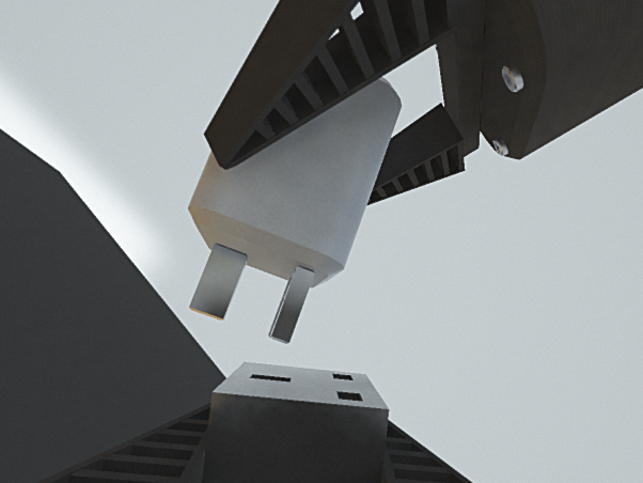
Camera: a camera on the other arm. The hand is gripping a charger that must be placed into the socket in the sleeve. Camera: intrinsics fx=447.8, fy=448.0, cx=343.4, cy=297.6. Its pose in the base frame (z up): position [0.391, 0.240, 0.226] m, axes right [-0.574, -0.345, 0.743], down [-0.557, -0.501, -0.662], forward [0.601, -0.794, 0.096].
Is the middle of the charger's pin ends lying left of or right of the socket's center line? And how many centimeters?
Left, 1.63 cm

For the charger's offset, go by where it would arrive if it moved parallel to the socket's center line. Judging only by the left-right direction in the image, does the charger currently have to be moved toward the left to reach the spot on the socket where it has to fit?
No

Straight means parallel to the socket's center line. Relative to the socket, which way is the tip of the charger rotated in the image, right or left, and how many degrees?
Left, 14 degrees

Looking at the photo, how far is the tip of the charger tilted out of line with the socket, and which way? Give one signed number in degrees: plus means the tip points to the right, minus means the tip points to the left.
-14°

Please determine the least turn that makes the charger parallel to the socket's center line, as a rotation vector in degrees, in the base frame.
[-12, 7, 4]

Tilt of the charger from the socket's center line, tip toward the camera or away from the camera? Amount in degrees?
Toward, 5°

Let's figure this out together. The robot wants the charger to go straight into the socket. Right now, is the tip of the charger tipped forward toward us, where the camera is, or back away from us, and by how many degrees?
Forward toward us, 5 degrees.

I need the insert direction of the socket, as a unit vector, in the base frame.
[-0.49, -0.46, -0.74]

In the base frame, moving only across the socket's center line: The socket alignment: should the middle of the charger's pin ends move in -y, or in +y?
-y

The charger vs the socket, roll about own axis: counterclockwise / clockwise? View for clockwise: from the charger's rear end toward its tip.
Counterclockwise

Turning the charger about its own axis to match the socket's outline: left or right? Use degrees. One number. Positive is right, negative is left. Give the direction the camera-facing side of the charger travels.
-6

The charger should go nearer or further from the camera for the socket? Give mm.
Nearer, 5.1 mm.

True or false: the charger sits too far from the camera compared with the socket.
True

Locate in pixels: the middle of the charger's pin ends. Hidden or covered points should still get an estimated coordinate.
(237, 326)

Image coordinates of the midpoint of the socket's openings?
(304, 381)

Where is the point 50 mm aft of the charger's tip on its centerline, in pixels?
(310, 135)

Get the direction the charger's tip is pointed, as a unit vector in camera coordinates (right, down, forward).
[-0.33, 0.93, -0.13]

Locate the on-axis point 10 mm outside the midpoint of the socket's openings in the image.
(309, 337)

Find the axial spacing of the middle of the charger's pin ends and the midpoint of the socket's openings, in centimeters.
1.04 cm

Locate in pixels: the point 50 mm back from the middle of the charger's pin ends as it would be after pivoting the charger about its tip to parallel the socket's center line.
(262, 113)

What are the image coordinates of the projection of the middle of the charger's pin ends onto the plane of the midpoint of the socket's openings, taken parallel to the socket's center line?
(232, 371)
